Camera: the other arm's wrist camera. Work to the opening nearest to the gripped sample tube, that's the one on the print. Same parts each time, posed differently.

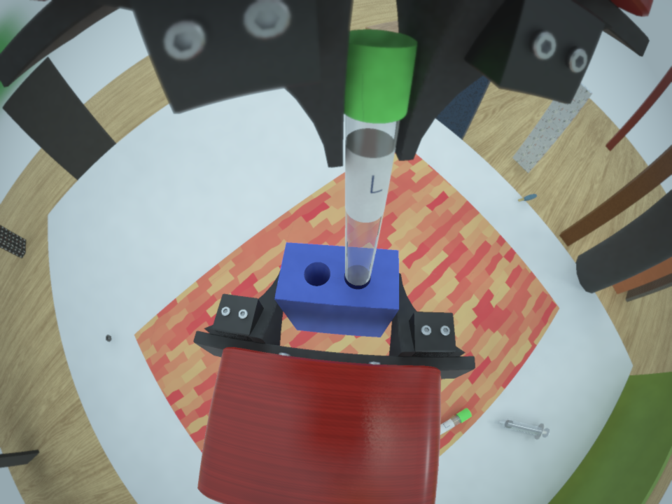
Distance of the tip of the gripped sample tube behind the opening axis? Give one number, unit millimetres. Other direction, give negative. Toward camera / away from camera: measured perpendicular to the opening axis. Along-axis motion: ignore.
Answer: 0.0
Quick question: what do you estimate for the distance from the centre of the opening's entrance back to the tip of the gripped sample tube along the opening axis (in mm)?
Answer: 2.7

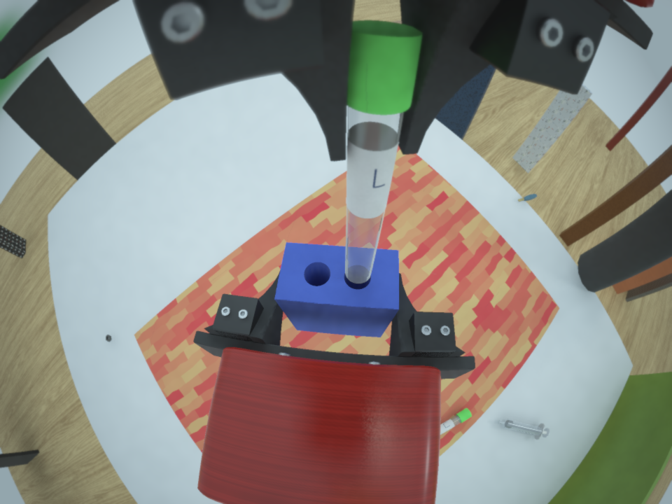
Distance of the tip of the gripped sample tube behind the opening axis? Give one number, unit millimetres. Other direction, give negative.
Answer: 0.0
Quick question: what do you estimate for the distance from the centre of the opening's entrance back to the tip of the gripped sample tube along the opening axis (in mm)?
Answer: 4.7

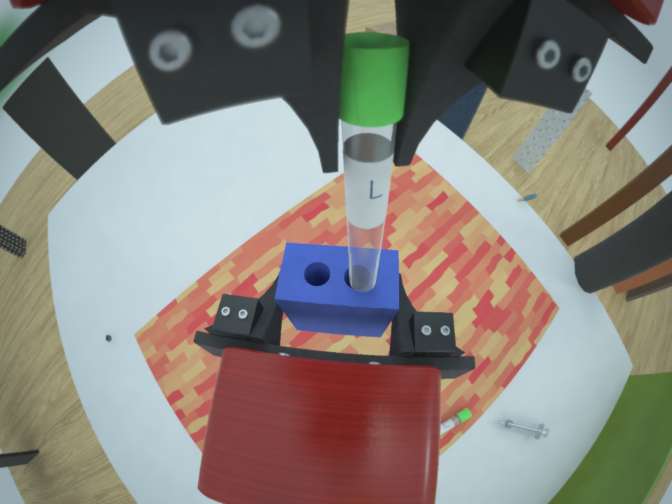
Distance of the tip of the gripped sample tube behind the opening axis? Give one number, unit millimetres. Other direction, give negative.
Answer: -2.9
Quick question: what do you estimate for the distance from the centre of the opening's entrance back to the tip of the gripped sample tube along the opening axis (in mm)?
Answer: 2.5

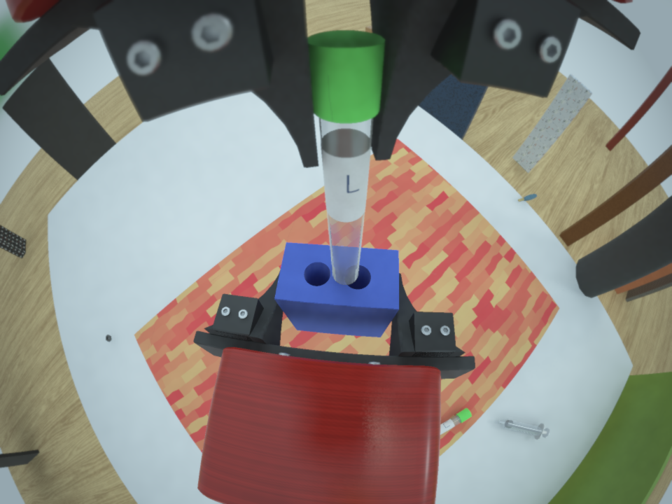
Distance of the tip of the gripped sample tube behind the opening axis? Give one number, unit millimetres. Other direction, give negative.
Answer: 0.0
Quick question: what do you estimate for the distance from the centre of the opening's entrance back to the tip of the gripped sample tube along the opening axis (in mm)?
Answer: 2.3

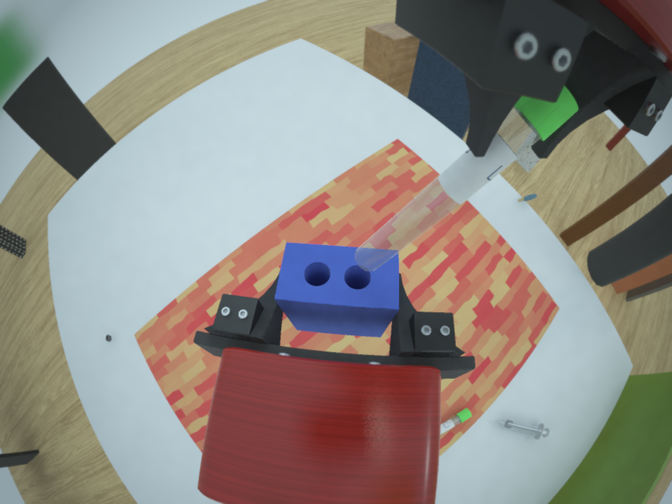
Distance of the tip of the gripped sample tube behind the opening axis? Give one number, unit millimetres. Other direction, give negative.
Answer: 2.4
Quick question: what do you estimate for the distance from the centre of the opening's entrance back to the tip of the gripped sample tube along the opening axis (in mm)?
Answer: 11.9
